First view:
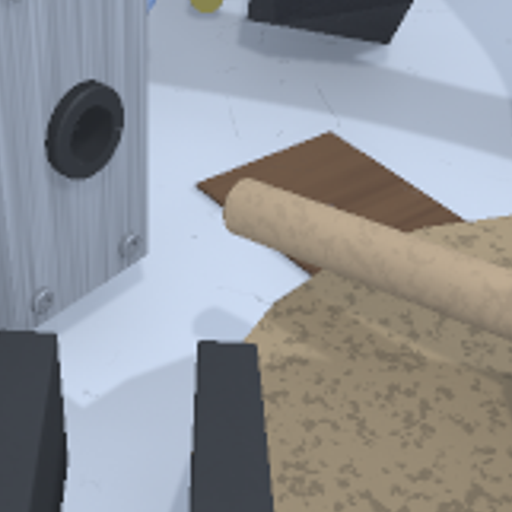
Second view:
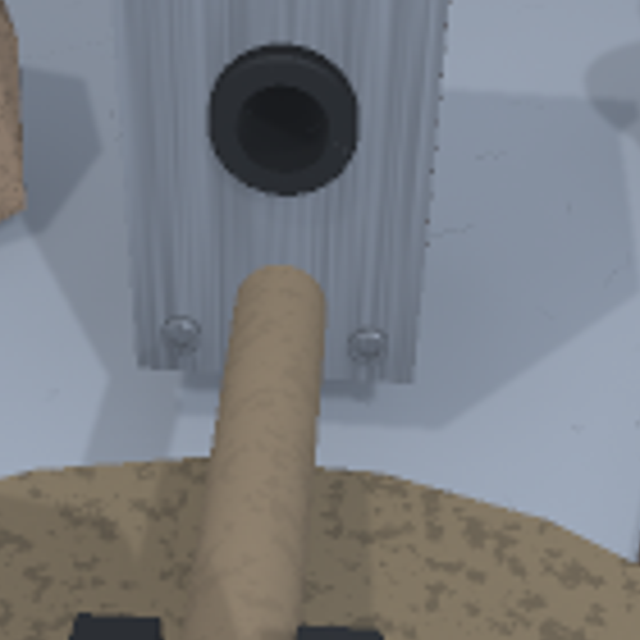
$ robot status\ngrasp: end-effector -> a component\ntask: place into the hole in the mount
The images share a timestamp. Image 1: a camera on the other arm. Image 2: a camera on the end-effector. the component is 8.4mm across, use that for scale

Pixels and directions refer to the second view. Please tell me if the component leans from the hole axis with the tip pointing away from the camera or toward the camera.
away
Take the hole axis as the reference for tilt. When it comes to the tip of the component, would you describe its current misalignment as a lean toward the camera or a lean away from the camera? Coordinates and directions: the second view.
Away
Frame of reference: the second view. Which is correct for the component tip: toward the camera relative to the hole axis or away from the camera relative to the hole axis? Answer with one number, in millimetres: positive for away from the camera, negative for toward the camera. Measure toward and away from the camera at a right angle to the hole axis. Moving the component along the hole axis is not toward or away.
0
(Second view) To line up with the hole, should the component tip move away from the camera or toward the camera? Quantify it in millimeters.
0 mm
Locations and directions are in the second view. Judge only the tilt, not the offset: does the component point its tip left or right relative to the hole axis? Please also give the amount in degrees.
right, 1°
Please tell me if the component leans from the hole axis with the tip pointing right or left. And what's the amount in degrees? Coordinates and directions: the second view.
right, 1°
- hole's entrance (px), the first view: (92, 134)
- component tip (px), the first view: (239, 205)
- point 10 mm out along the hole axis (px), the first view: (139, 158)
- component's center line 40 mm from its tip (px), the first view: (477, 293)
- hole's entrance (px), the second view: (283, 130)
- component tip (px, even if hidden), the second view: (281, 304)
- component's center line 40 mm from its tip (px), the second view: (249, 570)
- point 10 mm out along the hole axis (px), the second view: (277, 185)
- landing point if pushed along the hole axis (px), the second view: (296, 136)
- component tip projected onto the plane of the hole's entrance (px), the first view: (98, 134)
